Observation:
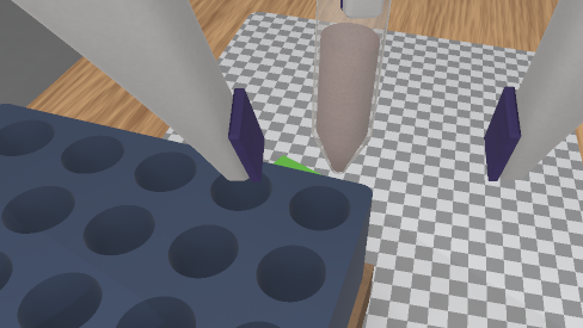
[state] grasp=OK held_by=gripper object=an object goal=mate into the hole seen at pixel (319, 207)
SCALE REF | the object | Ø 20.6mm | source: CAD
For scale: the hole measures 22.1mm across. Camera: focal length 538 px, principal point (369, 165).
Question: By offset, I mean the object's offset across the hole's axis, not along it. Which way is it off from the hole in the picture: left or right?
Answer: Right
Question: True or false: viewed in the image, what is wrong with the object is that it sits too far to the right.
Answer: True
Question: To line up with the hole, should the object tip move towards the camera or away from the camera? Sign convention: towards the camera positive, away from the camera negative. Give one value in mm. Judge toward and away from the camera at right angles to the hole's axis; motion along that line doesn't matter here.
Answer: 10.3
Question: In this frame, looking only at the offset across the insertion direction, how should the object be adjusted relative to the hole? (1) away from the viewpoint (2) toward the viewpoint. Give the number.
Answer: 2
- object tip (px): (338, 169)
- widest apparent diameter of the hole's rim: 62 px
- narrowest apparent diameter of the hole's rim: 45 px
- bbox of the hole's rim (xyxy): [288, 185, 350, 230]
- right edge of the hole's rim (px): (350, 208)
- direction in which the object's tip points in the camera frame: [-0.11, 0.71, 0.69]
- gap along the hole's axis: 9.4 mm
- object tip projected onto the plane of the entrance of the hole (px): (337, 187)
